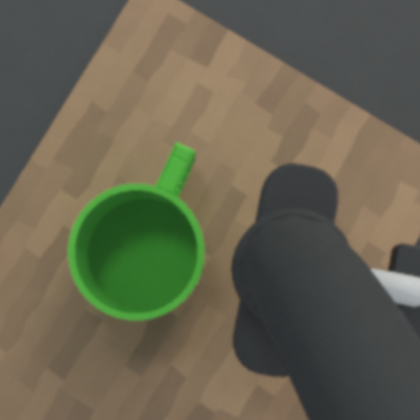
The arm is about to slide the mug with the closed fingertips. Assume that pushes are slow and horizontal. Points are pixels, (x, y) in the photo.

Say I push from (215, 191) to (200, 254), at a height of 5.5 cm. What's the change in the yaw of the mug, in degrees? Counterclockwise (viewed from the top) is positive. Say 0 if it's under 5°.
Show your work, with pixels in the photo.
In the photo, it goes mostly down.
The center of mass is at (145, 243).
The push's line passes right of the center of mass.
Pushing down, right of the center of mass, turns it clockwise.
Answer: -29
